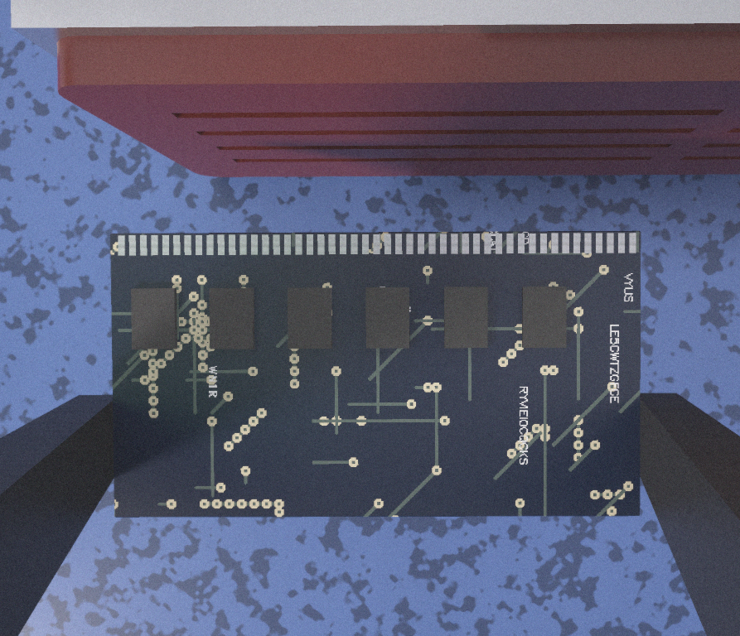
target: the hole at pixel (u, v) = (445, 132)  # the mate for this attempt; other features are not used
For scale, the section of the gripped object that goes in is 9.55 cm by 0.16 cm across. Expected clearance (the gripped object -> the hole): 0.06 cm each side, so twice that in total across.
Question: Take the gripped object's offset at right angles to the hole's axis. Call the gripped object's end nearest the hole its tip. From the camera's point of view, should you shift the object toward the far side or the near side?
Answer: The far side

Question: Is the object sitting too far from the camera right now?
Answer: No

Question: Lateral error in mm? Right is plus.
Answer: -13.2 mm

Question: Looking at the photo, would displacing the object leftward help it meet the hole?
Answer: No

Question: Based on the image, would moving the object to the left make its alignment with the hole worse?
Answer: Yes
